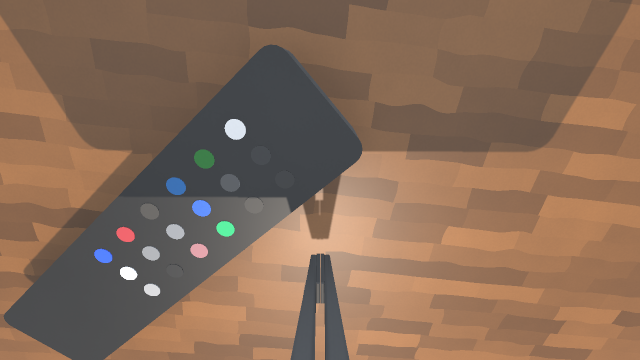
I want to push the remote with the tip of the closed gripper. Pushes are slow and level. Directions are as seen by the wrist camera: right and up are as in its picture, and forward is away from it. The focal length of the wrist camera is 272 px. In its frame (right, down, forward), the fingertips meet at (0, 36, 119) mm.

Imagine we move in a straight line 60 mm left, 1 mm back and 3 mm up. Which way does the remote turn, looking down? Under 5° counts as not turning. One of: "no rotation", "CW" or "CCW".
no rotation
